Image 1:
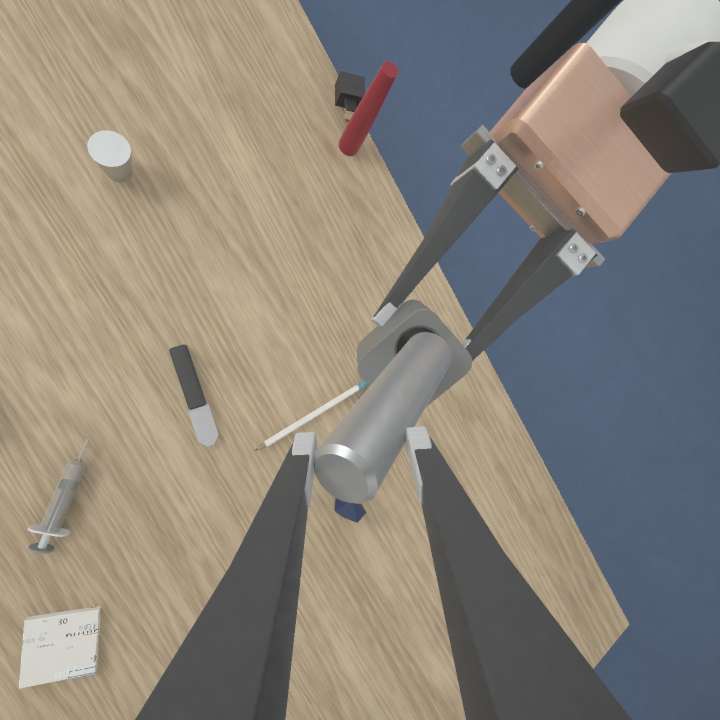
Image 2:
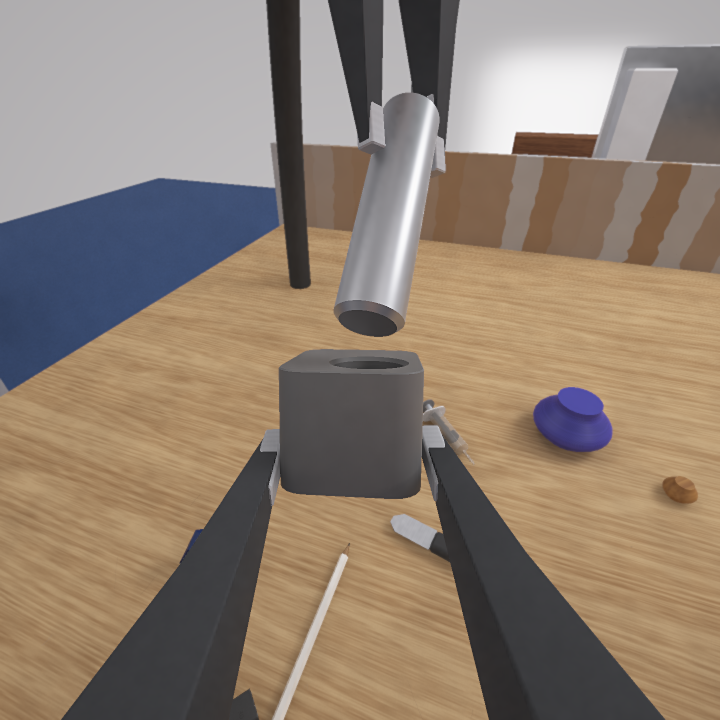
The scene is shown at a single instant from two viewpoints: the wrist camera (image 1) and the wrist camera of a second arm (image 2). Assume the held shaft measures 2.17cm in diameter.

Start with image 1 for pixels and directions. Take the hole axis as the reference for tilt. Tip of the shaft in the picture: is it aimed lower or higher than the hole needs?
higher

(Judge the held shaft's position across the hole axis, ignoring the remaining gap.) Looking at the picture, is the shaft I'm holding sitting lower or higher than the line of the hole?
higher

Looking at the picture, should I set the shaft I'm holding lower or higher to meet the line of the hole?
lower

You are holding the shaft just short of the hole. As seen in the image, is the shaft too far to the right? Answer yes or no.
Yes

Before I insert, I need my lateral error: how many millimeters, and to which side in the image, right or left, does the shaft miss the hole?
3 mm, right

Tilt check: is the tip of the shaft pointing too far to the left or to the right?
right

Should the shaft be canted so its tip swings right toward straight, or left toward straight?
Left
